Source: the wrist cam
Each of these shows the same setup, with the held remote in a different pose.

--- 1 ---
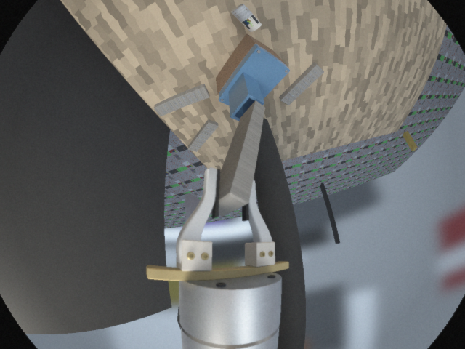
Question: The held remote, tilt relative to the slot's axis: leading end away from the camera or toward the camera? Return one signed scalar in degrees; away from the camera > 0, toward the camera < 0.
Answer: 13

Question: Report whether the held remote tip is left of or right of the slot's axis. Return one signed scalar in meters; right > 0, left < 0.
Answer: 0.007

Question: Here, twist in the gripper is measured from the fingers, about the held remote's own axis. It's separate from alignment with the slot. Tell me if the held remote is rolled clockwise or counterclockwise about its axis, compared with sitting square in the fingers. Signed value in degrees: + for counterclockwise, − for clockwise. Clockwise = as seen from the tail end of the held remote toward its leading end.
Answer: 0

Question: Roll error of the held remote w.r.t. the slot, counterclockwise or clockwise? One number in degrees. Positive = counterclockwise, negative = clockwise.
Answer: 0

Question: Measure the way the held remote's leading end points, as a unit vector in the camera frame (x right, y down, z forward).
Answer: [0.22, -0.75, 0.63]

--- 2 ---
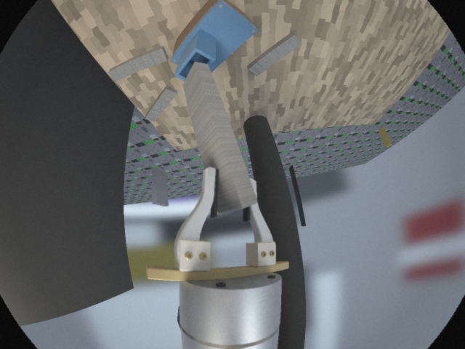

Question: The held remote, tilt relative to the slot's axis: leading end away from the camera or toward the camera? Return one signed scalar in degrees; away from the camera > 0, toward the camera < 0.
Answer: -7

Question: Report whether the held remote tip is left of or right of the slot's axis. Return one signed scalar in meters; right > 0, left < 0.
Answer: 0.002

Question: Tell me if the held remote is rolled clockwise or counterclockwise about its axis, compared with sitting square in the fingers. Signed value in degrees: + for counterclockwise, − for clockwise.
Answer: -1

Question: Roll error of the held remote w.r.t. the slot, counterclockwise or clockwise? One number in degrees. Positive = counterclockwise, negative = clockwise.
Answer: 11

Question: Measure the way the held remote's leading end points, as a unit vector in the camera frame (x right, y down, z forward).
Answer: [-0.31, -0.94, 0.16]

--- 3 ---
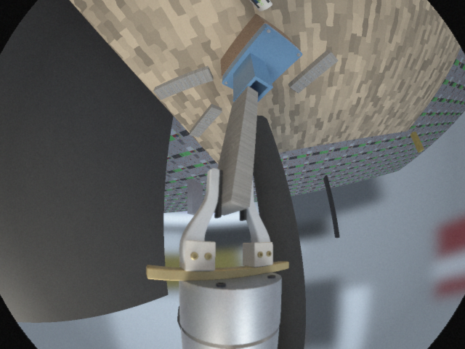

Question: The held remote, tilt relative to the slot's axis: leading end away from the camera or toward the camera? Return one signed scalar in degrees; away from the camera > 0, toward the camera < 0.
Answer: 6

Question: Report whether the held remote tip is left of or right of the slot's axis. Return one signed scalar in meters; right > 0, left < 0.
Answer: -0.009

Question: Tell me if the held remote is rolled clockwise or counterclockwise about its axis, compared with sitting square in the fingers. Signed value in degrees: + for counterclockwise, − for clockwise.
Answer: 0

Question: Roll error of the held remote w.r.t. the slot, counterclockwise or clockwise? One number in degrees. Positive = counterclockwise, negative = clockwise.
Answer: 0

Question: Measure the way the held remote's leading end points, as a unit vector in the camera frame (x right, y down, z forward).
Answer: [0.14, -0.86, 0.49]

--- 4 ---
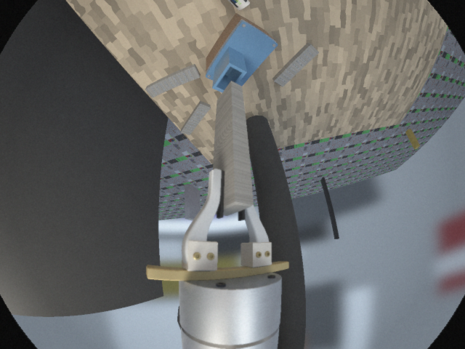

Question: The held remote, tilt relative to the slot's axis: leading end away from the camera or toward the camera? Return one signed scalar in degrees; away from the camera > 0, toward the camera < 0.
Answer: 0

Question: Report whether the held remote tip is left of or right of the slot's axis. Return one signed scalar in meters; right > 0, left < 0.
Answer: 0.000

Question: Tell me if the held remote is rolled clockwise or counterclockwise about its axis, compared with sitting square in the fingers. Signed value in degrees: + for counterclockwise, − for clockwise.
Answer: 0

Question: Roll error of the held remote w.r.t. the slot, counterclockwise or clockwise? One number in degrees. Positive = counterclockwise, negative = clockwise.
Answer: 0

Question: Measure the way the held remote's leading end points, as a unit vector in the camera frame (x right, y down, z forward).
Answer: [-0.02, -0.89, 0.46]

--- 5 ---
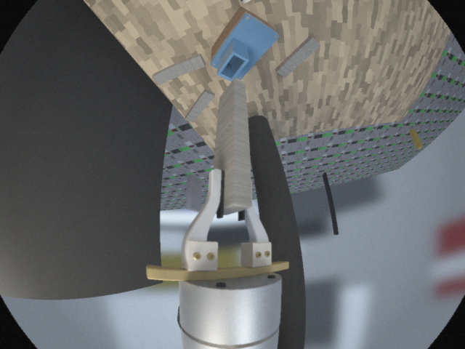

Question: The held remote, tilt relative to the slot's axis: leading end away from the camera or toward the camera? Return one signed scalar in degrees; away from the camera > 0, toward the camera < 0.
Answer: 0

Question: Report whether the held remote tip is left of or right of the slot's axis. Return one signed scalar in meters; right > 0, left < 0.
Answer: 0.000

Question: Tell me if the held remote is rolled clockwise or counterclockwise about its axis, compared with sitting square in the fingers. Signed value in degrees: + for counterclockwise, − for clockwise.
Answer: 0

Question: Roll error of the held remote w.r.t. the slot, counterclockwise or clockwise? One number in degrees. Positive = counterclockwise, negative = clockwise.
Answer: 0

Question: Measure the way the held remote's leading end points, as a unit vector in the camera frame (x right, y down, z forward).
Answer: [0.01, -0.91, 0.42]

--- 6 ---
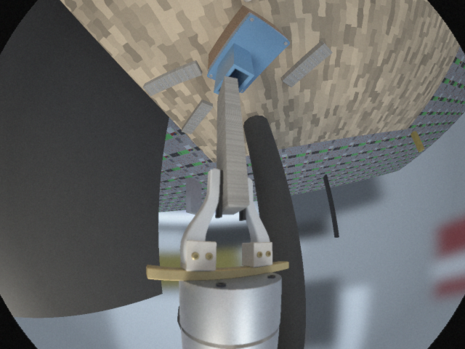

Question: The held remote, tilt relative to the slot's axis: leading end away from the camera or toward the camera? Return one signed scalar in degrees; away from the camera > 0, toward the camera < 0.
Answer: -2

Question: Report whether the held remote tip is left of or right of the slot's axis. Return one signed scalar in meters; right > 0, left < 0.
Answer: -0.007

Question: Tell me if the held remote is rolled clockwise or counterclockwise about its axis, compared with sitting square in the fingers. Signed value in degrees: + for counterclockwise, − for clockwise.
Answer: 15

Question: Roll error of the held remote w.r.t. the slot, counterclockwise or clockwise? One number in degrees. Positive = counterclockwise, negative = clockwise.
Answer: 15

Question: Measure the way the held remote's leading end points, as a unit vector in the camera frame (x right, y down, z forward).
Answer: [-0.04, -0.92, 0.39]

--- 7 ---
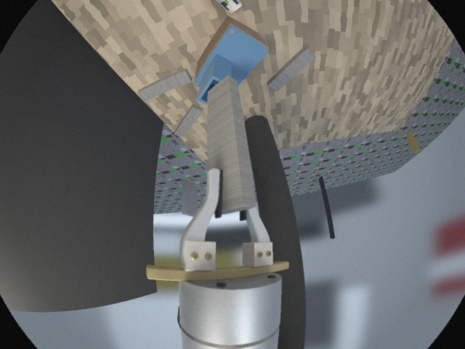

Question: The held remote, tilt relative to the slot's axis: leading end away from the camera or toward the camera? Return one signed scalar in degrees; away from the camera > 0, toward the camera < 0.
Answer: -3

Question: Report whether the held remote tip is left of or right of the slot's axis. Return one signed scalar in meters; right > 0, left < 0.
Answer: 0.009

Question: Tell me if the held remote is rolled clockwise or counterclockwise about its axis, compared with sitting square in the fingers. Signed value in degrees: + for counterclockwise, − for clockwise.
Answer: -15

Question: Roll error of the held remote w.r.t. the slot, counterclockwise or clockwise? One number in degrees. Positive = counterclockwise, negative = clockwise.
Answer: -14

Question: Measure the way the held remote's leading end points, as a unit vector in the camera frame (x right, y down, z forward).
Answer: [-0.08, -0.92, 0.37]

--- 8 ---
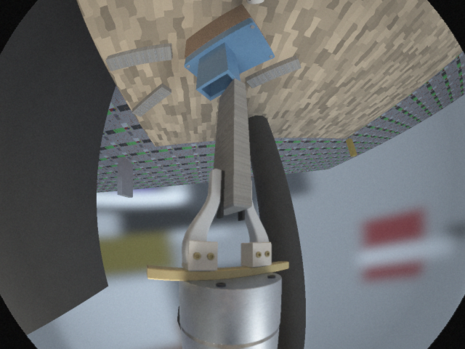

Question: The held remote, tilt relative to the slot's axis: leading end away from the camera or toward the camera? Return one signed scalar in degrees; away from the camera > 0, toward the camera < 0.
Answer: 7

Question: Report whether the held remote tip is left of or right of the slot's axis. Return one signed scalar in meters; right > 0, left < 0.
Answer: 0.014

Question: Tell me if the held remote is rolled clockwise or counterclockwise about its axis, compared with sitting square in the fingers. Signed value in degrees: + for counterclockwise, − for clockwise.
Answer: 0

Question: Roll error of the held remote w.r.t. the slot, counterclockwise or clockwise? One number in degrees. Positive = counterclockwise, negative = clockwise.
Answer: 25

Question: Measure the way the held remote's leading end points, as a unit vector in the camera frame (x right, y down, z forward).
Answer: [0.01, -0.91, 0.42]
